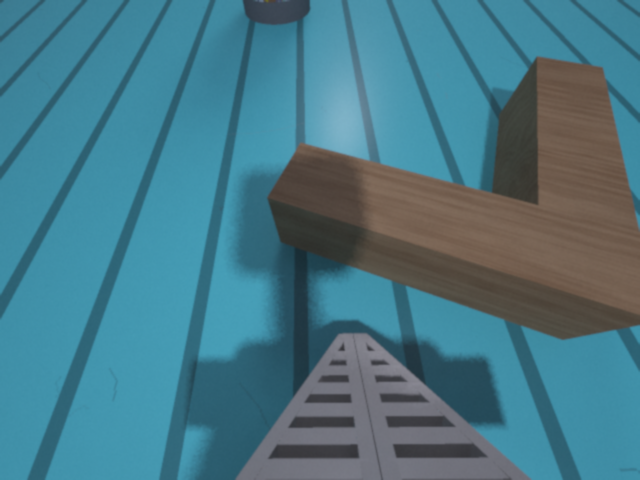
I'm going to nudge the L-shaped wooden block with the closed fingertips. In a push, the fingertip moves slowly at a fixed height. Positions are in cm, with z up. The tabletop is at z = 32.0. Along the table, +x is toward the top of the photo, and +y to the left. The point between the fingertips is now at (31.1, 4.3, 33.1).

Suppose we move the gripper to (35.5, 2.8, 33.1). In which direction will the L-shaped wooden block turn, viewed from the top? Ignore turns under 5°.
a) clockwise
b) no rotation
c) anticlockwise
a

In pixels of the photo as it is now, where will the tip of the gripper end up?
(382, 229)

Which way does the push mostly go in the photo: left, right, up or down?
up

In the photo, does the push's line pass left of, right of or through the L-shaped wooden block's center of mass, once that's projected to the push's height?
Left of it
